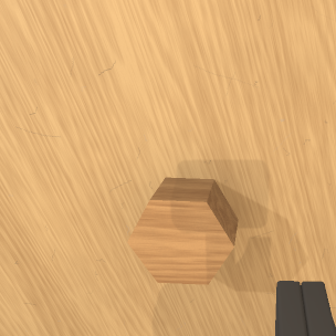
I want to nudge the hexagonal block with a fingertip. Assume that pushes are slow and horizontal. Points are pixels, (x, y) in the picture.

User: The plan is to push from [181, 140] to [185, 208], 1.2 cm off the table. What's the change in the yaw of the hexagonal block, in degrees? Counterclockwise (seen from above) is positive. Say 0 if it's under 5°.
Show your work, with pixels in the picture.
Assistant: In the picture, it goes mostly down.
The center of mass is at [186, 230]. Projected to the push's height, it's at [188, 225].
The push's line passes through the center of mass.
Pushing down, through the center of mass, slides it with almost no turn.
Answer: 0
